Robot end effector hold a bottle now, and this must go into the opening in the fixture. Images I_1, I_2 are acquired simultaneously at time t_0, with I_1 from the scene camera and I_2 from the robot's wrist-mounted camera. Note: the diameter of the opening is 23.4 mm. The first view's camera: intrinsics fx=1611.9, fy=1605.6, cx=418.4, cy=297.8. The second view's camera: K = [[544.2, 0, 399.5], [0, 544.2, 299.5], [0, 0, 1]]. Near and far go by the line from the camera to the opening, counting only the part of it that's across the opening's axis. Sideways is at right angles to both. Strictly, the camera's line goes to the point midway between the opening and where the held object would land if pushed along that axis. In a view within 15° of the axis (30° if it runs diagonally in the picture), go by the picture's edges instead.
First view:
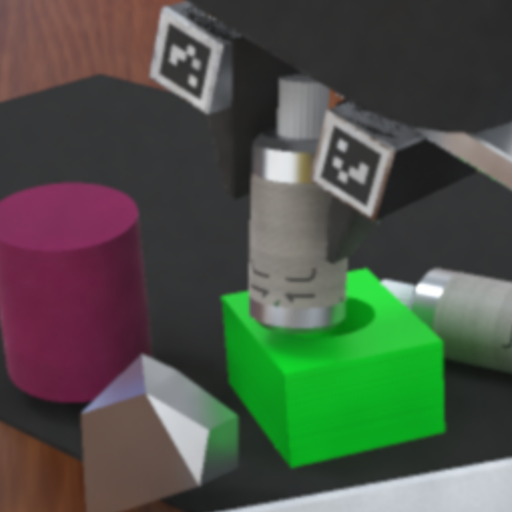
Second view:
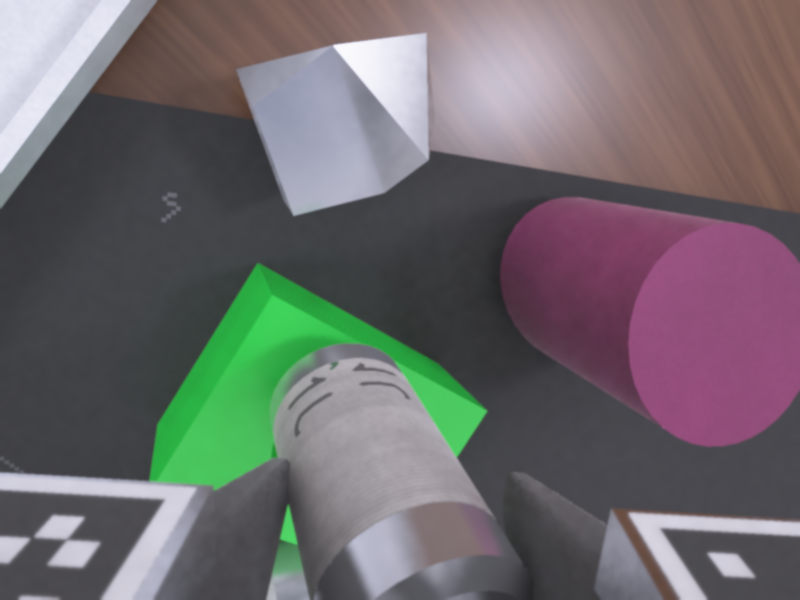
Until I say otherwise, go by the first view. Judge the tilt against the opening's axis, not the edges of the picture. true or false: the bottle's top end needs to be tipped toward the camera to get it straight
true
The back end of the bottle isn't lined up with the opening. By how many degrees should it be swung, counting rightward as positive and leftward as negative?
-5°
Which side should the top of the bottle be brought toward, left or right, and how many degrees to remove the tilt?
Left, 5°
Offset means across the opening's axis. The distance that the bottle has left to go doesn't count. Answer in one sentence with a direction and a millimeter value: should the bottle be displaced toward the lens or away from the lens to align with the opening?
It should be displaced 10.3 mm away from the lens.
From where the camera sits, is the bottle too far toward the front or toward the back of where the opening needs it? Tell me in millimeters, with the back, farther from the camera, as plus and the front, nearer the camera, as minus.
-10.3 mm
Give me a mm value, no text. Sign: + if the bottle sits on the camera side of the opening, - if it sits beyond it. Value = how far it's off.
10.3
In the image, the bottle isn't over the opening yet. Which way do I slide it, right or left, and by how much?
Right, 6.4 mm
